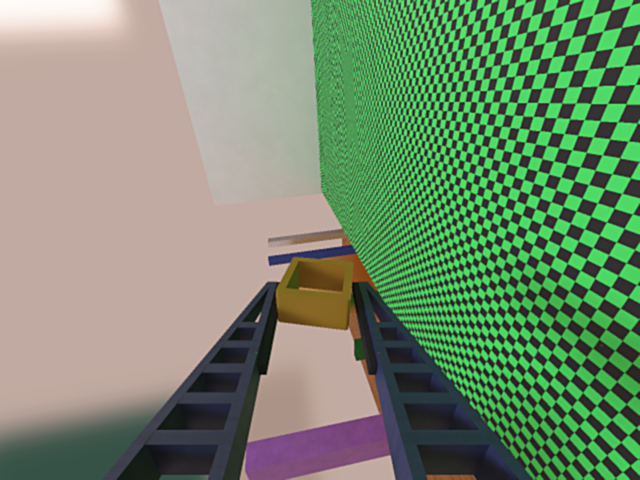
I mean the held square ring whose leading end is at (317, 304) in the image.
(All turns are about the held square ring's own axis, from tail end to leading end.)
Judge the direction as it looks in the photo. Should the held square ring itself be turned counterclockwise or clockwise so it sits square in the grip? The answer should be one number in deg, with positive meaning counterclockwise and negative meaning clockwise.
9
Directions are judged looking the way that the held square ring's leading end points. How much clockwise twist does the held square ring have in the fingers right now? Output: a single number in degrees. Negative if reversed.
9
